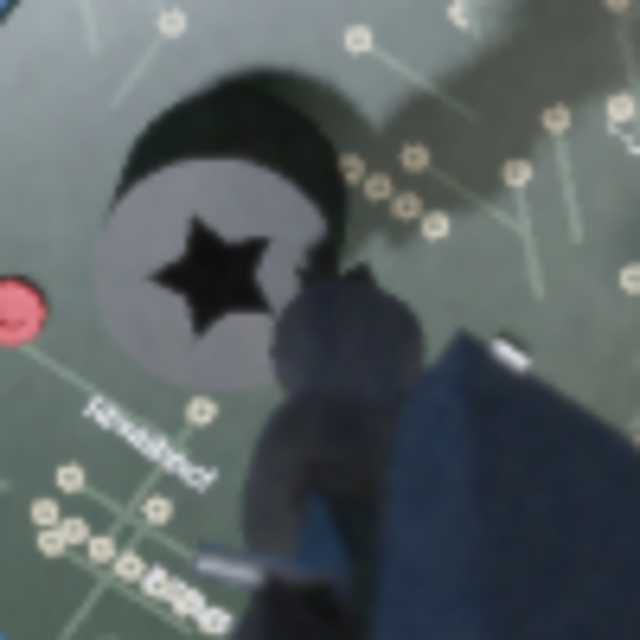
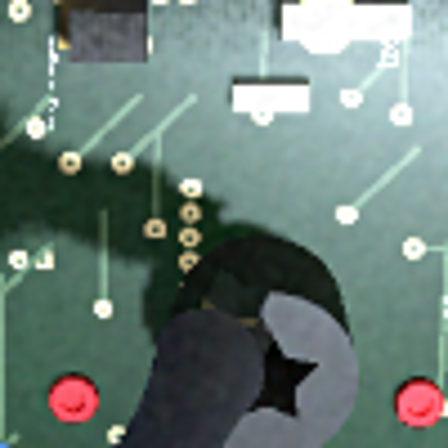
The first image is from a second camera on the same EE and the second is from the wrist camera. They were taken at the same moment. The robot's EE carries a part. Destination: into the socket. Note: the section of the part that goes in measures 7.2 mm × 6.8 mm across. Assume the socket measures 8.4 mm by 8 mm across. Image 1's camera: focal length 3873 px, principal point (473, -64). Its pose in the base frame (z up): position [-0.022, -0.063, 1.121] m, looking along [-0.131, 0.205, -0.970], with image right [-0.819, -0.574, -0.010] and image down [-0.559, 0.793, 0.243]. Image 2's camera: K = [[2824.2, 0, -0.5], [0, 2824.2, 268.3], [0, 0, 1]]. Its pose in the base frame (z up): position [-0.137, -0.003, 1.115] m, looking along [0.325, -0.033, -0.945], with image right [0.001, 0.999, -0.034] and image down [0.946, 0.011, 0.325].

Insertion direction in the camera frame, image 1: [0.01, -0.24, 0.97]

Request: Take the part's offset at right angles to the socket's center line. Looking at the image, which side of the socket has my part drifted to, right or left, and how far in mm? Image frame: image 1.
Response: Right, 7.3 mm

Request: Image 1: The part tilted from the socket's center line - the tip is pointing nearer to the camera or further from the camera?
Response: Further

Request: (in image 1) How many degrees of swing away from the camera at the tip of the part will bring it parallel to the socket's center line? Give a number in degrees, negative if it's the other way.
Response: -10
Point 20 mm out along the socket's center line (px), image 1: (189, 393)
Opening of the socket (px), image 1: (216, 276)
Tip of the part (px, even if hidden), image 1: (331, 307)

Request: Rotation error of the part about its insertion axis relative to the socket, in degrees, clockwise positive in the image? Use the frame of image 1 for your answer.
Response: -20
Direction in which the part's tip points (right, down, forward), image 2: [0.23, -0.31, 0.92]
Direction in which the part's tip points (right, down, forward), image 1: [-0.11, -0.08, 0.99]
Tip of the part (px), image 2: (238, 304)
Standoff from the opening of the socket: 0.7 mm
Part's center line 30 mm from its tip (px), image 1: (370, 407)

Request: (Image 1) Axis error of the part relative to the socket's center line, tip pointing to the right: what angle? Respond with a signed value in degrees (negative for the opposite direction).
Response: -5

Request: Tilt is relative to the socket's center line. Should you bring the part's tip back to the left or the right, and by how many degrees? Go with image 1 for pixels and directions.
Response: The right, 5°
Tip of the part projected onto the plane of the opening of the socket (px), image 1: (332, 303)
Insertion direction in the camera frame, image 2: [0.03, -0.32, 0.95]
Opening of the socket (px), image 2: (267, 379)
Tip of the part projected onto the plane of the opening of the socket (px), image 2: (237, 301)
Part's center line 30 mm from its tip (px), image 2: (174, 440)
